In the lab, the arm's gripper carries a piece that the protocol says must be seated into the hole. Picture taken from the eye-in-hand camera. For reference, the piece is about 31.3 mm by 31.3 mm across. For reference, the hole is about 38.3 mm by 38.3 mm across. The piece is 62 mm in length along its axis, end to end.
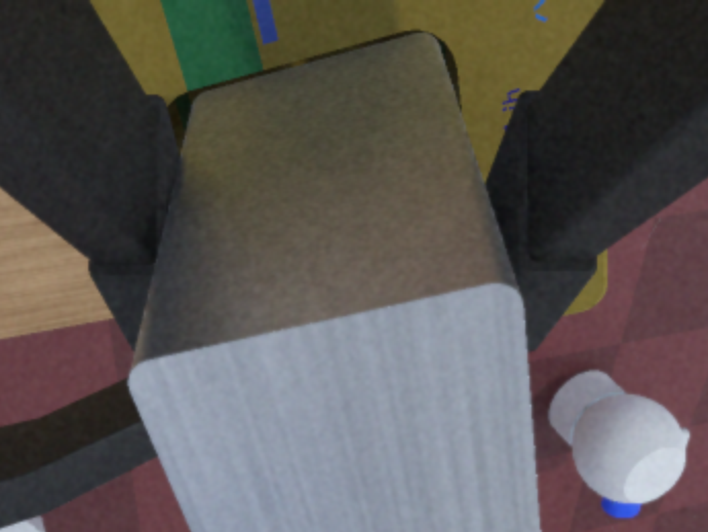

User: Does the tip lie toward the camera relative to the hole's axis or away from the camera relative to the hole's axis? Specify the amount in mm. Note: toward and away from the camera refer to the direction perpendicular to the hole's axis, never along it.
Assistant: 3 mm toward
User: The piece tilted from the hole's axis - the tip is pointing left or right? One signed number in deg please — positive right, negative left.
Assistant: 0.1
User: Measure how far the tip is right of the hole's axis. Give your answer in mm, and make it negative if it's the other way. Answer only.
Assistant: 1
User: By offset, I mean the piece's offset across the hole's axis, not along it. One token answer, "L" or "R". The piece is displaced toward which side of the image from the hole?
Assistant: R
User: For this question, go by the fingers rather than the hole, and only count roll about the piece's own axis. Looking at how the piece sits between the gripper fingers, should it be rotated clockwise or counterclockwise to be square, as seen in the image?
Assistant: Clockwise
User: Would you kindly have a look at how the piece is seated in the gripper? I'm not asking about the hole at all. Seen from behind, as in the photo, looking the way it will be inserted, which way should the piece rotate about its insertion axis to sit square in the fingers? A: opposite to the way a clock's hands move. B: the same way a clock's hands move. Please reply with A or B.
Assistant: B
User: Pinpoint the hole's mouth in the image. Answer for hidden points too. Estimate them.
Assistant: (328, 214)
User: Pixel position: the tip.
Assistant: (335, 190)
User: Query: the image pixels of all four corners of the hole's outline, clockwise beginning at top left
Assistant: (146, 102), (451, 17), (483, 309), (233, 364)
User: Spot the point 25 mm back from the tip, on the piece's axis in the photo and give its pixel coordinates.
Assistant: (341, 280)
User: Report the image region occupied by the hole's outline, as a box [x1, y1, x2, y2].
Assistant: [146, 17, 483, 364]
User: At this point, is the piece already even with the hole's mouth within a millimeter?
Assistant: yes
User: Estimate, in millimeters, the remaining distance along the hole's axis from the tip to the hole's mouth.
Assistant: 0 mm
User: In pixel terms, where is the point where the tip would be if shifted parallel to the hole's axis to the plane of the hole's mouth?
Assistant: (335, 189)
